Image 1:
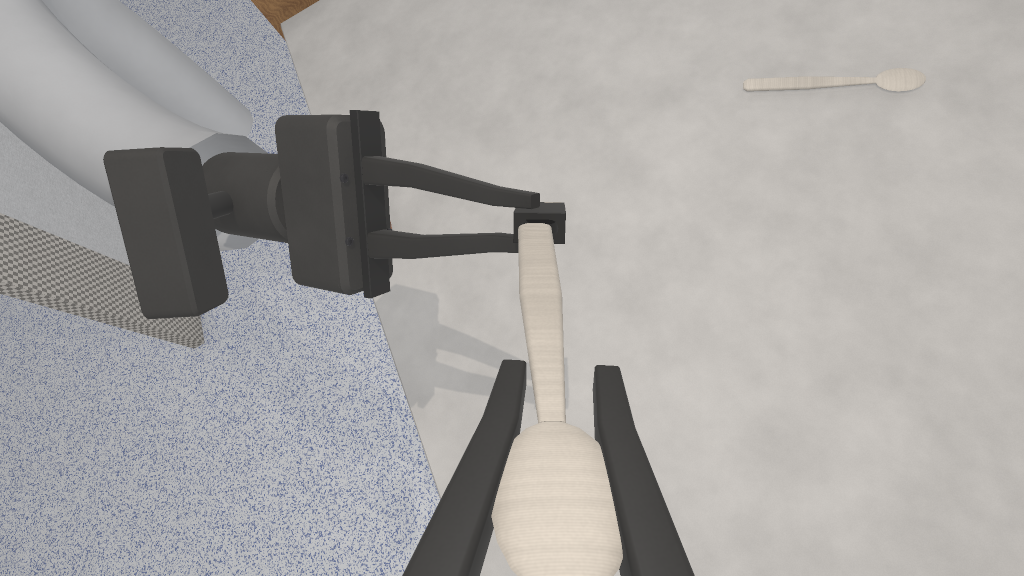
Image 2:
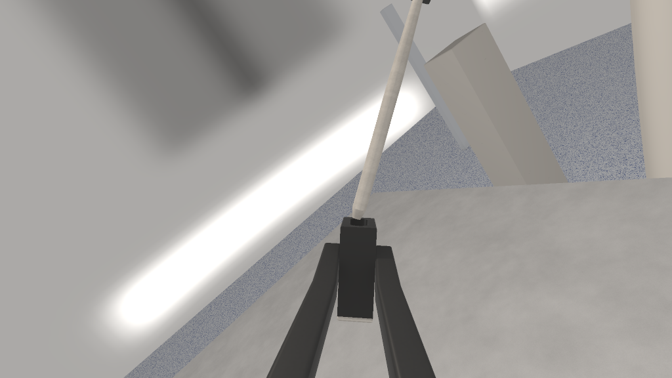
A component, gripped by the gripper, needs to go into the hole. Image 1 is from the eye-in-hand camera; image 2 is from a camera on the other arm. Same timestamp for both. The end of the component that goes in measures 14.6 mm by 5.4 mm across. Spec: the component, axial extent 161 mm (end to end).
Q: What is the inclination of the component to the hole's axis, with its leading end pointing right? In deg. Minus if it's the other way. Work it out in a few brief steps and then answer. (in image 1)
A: Leading end at (534, 226)
50 mm back along its center line: (539, 281)
If it were straight, that would be at (529, 250)
The difference has a component of 10.5 px right
At about 2.83 px/mm, that's 10.5 / 2.83 = 3.7 mm
Its rear end leans asin(3.7 / 50) = 4° that way, so its leading end points left
So: -4
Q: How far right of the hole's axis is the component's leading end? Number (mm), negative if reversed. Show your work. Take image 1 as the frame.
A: Leading end at (534, 226), hole at (539, 228)
Gap along the axis ≈ 2.0 mm
Pushed straight in, it lands at (534, 225)
Its miss has a component of 4.6 px left
Scale that way ≈ 2.24 px/mm
Offset = 4.6 / 2.24 = 2.1 mm
So: -2.1
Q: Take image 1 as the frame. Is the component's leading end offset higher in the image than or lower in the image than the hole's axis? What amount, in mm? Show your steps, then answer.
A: Leading end at (534, 226), hole at (539, 228)
Gap along the axis ≈ 2.0 mm
Pushed straight in, it lands at (534, 225)
Its miss has a component of 2.5 px up in the image
Scale that way ≈ 2.22 px/mm
Offset = 2.5 / 2.22 = 1.1 mm
So: Higher, 1.1 mm
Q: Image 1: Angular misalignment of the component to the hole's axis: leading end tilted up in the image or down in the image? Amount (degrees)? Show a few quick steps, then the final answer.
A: Leading end at (534, 226)
50 mm back along its center line: (539, 281)
If it were straight, that would be at (529, 250)
The difference has a component of 31.7 px down in the image
At about 2.75 px/mm, that's 31.7 / 2.75 = 11.5 mm
Its rear end leans asin(11.5 / 50) = 13° that way, so its leading end points up in the image
So: Up, 13°
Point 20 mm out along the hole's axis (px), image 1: (537, 236)
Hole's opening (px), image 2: (358, 222)
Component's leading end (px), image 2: (356, 217)
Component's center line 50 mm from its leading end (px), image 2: (389, 100)
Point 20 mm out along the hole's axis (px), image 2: (360, 174)
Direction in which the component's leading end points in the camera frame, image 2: [-0.27, 0.96, 0.02]
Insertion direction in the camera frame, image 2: [-0.03, 1.00, 0.09]
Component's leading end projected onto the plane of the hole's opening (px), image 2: (356, 222)
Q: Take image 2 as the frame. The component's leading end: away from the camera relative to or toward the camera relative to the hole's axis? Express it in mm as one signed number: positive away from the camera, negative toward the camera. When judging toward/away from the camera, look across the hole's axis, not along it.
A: -2.1
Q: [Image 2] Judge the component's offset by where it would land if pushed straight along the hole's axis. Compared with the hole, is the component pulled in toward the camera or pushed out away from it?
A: Pulled in
